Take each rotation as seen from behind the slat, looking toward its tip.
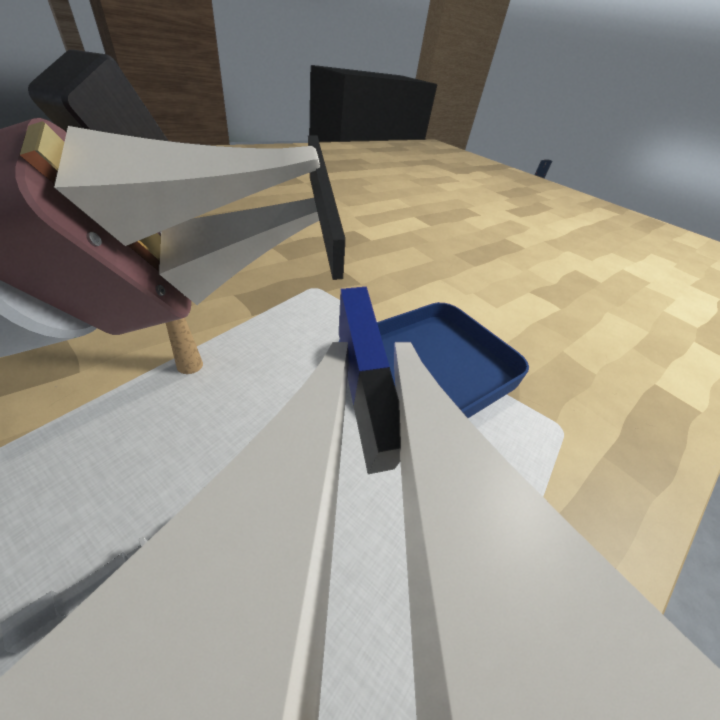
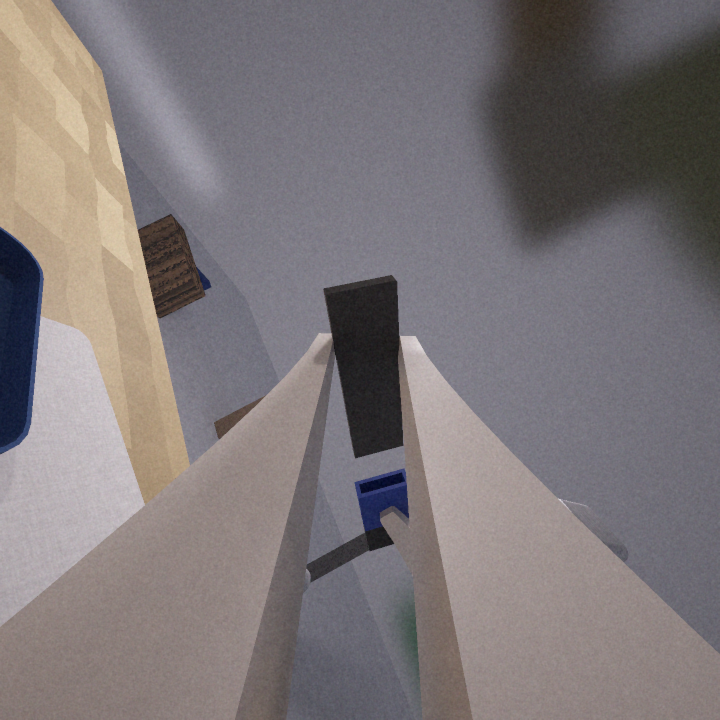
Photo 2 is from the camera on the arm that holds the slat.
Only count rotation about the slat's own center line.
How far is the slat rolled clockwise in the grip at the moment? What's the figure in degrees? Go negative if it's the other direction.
-16

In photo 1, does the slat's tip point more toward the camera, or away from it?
toward
